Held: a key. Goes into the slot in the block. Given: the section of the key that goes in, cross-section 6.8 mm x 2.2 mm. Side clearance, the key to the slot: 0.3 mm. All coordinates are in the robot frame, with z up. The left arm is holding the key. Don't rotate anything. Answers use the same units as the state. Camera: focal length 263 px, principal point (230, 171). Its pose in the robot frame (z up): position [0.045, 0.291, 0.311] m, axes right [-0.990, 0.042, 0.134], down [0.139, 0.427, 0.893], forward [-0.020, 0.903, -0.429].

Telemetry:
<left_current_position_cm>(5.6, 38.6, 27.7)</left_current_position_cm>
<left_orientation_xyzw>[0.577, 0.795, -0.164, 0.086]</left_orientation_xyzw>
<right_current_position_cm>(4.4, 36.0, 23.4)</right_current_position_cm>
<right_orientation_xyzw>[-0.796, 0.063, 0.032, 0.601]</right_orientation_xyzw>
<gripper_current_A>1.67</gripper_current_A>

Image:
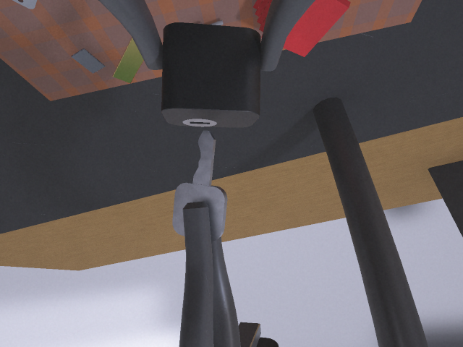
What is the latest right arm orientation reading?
[-0.796, 0.063, 0.032, 0.601]
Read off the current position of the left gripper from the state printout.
(5.6, 38.6, 27.7)
